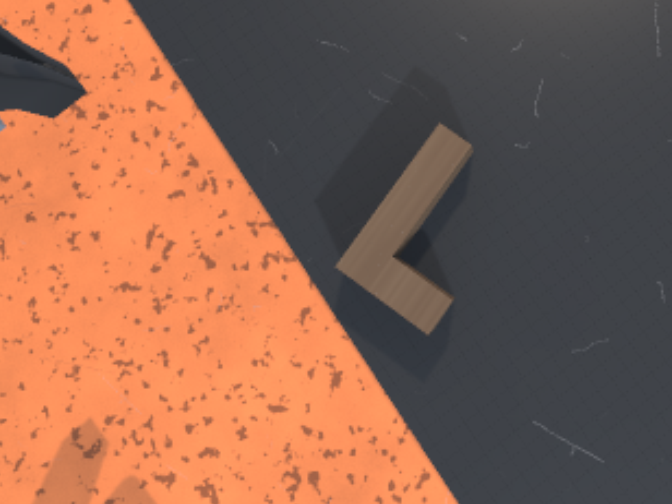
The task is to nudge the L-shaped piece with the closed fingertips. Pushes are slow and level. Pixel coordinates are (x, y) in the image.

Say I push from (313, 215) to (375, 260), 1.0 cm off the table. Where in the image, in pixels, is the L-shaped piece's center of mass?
(408, 232)

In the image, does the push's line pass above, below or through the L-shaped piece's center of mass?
Below it

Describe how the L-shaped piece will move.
It slides, and turns counterclockwise by about 20° (seen from above).
